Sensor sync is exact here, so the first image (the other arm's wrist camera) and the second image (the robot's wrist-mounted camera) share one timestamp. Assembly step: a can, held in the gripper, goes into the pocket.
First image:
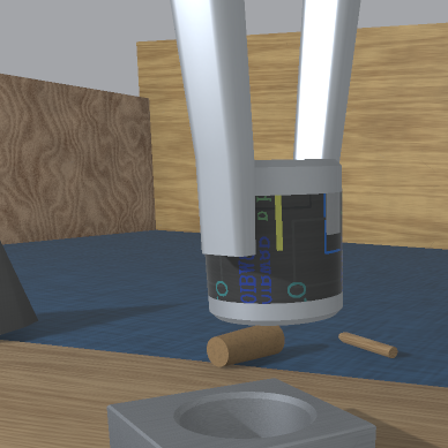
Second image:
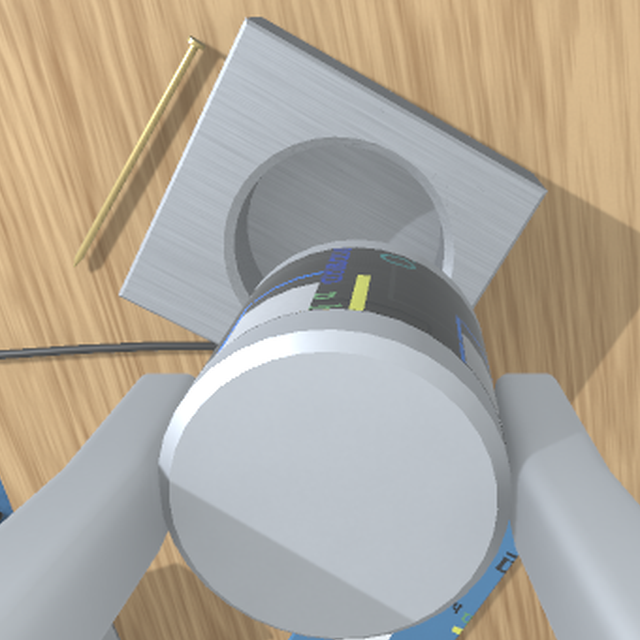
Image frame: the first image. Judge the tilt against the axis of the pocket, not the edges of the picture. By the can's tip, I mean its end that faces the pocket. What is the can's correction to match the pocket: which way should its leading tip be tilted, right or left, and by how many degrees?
Left, 3 degrees
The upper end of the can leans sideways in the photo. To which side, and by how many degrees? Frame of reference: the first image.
Left, 3°
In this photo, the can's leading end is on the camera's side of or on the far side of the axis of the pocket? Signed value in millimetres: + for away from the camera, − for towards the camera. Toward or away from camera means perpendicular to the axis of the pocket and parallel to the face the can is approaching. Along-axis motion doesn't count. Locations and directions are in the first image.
0.5
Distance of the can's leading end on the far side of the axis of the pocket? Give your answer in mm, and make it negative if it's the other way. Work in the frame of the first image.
0.5
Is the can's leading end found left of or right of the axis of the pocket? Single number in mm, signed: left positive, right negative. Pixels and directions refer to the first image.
-10.7
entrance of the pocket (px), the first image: (245, 412)
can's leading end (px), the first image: (276, 312)
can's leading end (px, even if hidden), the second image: (360, 358)
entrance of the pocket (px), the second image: (338, 253)
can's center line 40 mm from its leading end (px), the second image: (339, 470)
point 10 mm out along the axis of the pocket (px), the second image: (335, 267)
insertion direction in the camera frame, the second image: [0.00, -0.36, 0.93]
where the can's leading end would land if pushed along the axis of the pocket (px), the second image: (366, 292)
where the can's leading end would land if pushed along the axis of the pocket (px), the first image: (276, 412)
